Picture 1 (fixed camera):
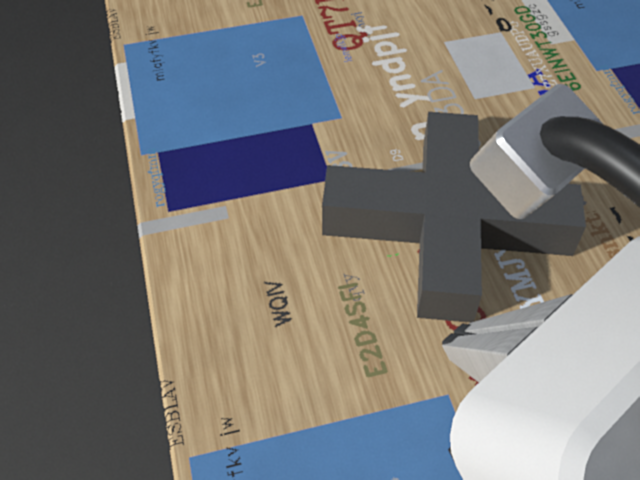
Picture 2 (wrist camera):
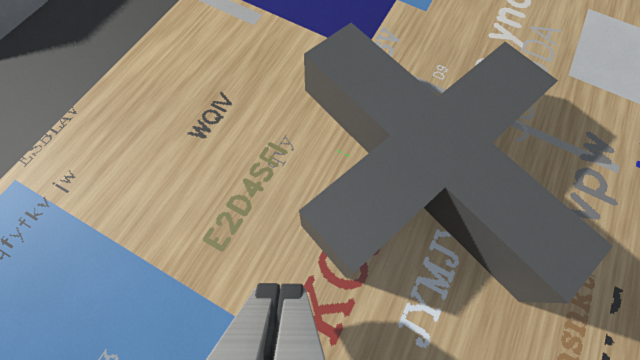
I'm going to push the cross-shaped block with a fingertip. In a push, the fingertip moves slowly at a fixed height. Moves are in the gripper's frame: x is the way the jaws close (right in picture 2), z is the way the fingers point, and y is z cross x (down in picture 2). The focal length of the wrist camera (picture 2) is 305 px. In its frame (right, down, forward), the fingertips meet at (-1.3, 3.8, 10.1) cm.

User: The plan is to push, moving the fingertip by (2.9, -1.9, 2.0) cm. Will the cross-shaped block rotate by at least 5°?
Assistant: No

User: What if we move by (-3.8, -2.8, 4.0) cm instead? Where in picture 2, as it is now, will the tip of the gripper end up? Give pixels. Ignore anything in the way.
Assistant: (196, 166)

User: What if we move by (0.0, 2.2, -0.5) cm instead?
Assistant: (281, 352)
